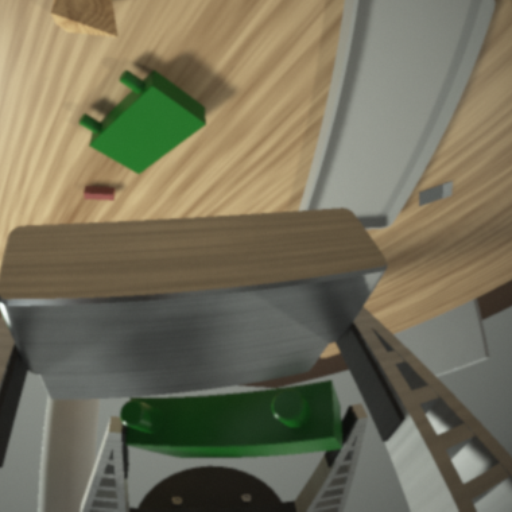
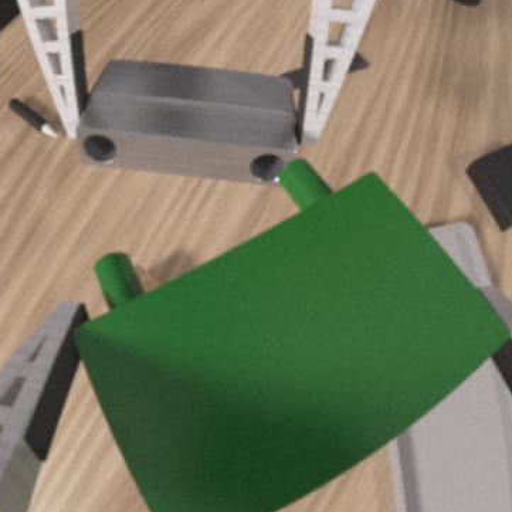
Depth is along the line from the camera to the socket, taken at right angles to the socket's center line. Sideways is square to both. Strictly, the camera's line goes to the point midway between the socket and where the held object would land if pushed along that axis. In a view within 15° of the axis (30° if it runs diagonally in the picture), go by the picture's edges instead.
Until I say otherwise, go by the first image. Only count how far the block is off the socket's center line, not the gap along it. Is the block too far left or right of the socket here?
right

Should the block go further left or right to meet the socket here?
left

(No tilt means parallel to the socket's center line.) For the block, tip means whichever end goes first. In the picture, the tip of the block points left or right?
left

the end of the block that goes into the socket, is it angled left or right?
left

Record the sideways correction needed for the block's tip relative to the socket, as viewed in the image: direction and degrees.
Right, 27°

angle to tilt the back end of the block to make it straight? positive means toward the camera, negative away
+17°
